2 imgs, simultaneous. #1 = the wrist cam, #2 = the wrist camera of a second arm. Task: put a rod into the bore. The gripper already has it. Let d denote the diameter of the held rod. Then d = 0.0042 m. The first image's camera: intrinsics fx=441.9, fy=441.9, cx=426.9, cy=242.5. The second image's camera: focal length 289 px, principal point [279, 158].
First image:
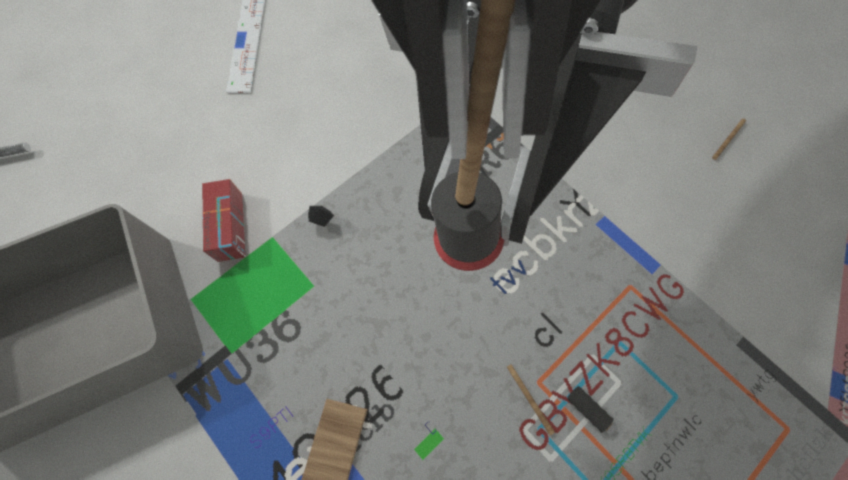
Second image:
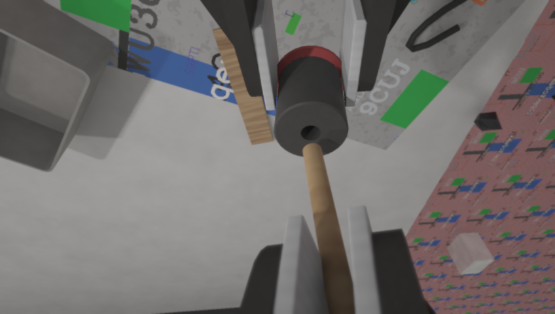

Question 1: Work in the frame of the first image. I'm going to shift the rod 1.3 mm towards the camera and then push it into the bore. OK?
No. That move goes the wrong way. Tilt the rod's back end 7° left, pivoting on its tip. Shift the rod 1.3 mm away from the camera. Then slide it straight in.
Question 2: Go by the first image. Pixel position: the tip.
[464, 196]
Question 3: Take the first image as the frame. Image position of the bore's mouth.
[466, 200]
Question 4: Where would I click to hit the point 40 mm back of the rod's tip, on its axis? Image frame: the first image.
[488, 59]
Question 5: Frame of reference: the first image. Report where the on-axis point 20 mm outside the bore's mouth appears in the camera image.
[462, 152]
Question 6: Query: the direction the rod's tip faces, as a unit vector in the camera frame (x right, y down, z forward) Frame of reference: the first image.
[-0.01, 0.40, 0.92]
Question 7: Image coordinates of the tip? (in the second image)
[312, 150]
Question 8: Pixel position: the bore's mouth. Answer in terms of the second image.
[310, 133]
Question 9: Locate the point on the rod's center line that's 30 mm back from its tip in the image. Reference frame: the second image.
[338, 286]
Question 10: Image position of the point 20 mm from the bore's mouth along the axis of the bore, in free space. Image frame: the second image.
[312, 206]
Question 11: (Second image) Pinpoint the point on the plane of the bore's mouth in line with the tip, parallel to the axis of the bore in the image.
[311, 137]
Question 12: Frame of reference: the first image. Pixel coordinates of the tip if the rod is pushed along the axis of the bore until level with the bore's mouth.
[465, 205]
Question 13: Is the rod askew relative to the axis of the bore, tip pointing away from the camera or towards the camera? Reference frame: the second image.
away
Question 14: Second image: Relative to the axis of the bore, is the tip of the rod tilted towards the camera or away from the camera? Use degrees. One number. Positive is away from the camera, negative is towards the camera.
3
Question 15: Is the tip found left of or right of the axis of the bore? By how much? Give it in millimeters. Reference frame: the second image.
right, 0.2 mm
